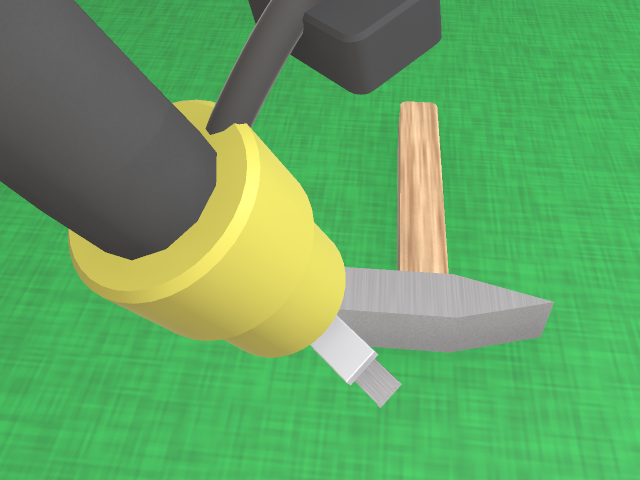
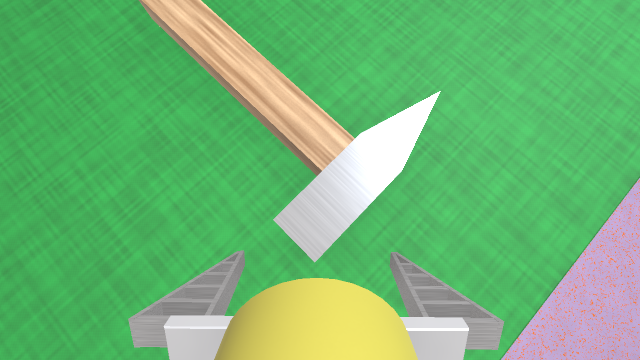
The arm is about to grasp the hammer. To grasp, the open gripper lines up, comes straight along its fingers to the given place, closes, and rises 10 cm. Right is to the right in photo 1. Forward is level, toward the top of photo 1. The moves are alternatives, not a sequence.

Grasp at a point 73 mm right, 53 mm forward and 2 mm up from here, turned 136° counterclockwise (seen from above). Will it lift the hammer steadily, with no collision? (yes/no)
no

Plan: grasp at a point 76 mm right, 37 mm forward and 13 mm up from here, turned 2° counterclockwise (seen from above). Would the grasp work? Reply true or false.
false

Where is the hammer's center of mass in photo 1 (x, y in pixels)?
(416, 297)

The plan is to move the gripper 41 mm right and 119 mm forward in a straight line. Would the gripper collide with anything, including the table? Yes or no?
Yes

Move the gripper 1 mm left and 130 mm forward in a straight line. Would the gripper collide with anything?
Yes

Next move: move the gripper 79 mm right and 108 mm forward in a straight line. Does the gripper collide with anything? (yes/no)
yes
